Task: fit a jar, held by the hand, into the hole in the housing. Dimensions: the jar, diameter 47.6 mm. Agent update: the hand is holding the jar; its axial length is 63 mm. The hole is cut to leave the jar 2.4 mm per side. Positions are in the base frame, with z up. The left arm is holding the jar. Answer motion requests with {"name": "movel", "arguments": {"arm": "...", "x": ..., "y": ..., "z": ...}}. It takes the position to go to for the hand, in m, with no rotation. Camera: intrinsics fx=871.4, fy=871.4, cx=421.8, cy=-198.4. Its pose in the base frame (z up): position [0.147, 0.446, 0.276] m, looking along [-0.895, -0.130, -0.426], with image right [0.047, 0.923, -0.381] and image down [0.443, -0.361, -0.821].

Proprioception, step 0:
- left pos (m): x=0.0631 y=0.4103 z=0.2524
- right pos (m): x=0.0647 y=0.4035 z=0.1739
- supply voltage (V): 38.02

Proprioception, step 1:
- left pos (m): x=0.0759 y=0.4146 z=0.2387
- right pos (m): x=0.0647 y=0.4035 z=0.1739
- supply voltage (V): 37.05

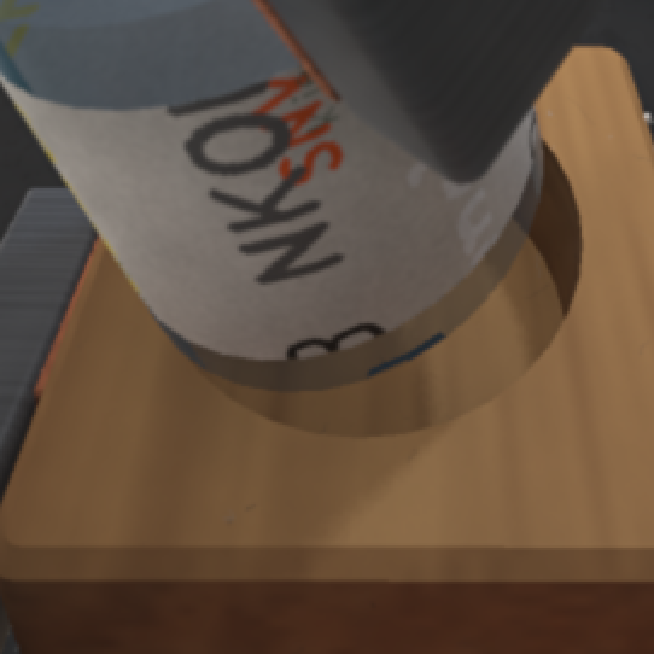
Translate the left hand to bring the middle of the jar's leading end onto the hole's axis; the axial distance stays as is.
{"name": "movel", "arguments": {"arm": "left", "x": 0.0730, "y": 0.4174, "z": 0.2374}}
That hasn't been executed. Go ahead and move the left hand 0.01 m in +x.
{"name": "movel", "arguments": {"arm": "left", "x": 0.0859, "y": 0.4146, "z": 0.2387}}
